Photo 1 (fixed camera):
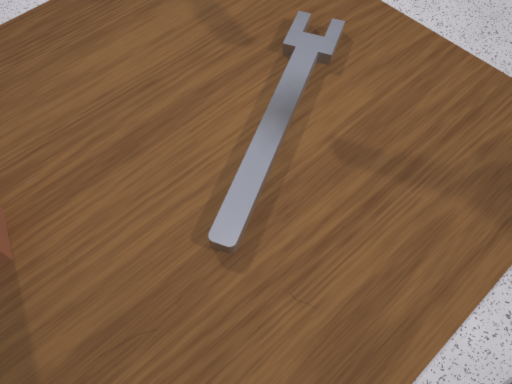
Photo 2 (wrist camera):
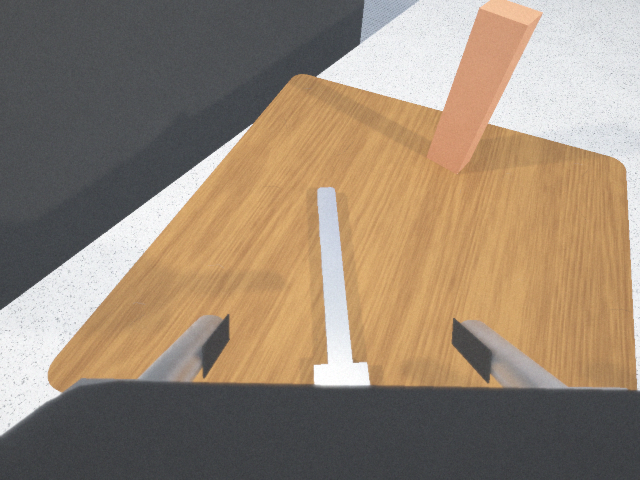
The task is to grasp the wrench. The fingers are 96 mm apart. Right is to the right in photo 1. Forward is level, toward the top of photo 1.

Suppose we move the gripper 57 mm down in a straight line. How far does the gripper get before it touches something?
All the way
